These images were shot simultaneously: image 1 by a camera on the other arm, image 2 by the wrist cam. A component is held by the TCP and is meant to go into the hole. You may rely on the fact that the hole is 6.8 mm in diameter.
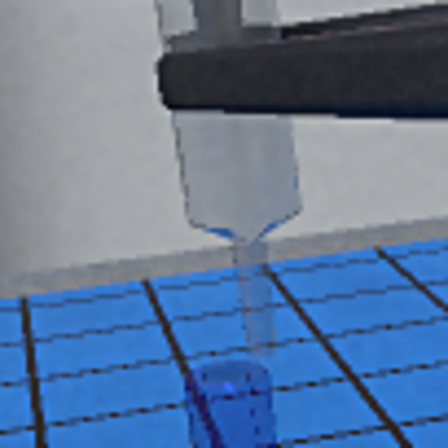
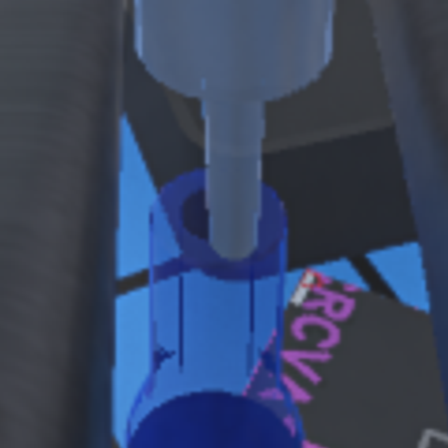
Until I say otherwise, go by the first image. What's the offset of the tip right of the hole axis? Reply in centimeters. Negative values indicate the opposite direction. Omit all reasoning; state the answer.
0.57
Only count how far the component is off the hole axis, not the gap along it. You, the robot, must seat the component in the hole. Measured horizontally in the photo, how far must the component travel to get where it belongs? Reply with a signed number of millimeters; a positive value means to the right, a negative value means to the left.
-5.7 mm
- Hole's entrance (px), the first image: (225, 372)
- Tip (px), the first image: (263, 354)
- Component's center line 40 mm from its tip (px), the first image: (225, 72)
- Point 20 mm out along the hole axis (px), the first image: (209, 237)
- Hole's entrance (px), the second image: (218, 213)
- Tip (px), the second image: (233, 240)
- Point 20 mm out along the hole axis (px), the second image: (221, 27)
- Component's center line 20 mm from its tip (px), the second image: (233, 44)
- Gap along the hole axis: 0.23 cm
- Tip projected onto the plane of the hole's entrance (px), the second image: (233, 262)
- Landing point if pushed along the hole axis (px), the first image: (265, 369)
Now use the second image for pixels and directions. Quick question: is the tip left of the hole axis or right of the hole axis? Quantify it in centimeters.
Right, 0.14 cm
